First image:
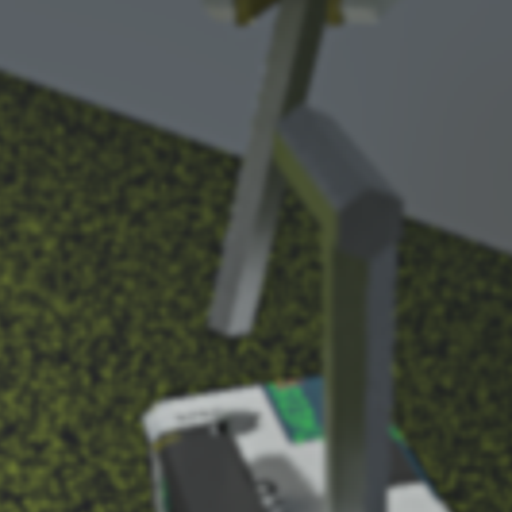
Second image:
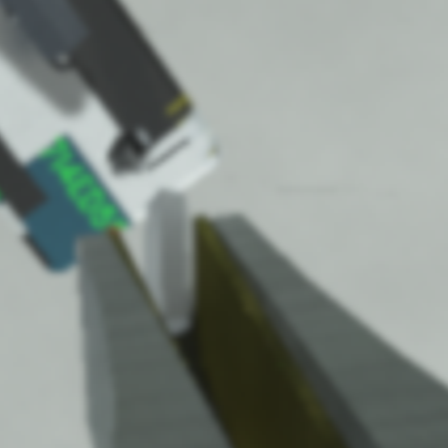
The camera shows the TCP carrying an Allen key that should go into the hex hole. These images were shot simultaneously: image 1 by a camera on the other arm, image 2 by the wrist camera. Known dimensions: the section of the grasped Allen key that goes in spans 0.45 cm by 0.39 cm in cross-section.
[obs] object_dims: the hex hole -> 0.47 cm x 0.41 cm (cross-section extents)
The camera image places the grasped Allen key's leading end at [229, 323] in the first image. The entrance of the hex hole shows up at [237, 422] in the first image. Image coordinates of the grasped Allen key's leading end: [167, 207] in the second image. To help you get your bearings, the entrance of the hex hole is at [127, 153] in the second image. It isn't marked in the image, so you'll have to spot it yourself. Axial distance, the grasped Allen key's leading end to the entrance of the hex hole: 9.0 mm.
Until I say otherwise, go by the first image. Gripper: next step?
Swing the Allen key's tail end 13 degrees to the left and 13 degrees further from the camera, pivoting on its tip. Twist it 15 degrees anticlockwise, as seen from its tail end. Move the Allen key 3.1 mm nearer to the camera. Then guide it straight in.
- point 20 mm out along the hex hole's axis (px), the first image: [229, 223]
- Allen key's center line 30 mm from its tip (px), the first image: [301, 16]
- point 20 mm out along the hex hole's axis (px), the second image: [187, 225]
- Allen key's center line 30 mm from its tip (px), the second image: [170, 306]
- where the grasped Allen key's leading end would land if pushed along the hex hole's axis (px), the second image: [141, 176]
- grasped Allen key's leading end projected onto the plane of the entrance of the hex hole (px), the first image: [232, 407]
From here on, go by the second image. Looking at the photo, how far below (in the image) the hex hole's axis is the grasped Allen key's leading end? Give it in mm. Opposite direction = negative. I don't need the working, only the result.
2.6
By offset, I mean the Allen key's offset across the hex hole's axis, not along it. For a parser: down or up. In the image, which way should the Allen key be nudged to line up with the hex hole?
up
